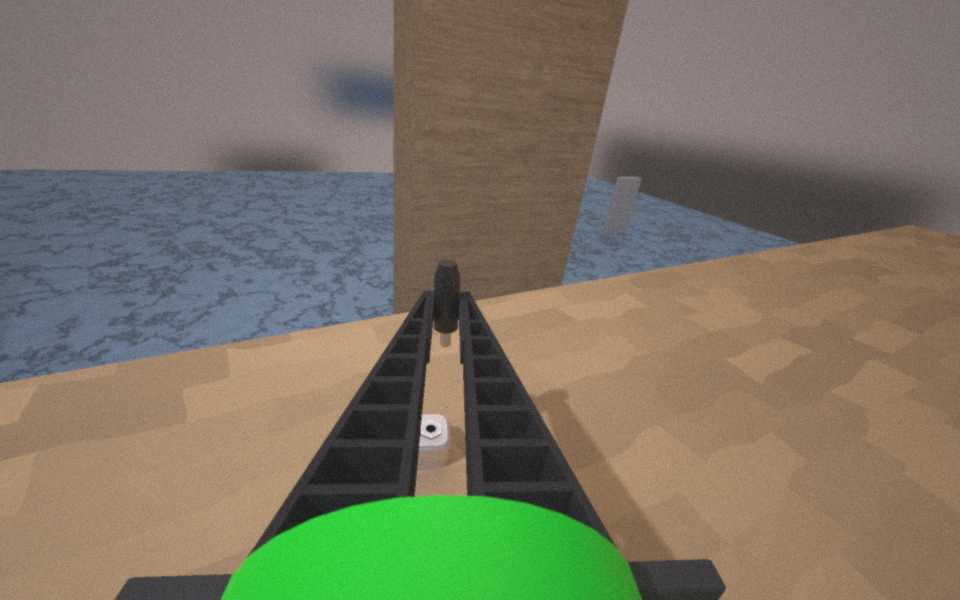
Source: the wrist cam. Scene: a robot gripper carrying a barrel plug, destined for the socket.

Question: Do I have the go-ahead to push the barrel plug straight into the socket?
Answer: No. Tilt the barrel plug's top 2 degrees to the right, pivoting on its tip. Shift the barrel plug 4.5 mm to the left and 2.4 mm toward the viewer. Then slide it straight in.

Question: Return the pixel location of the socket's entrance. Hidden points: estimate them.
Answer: (430, 428)

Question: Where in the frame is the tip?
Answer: (445, 345)

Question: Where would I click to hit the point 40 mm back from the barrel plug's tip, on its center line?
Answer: (447, 273)

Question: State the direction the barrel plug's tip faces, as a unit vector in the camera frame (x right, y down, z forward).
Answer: [-0.07, 0.88, 0.47]

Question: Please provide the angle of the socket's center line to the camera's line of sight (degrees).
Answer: 42 degrees

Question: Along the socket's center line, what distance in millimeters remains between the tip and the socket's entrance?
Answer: 56.7 mm

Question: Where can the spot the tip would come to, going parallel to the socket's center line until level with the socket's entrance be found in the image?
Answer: (439, 425)

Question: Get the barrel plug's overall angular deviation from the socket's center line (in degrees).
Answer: 2 degrees
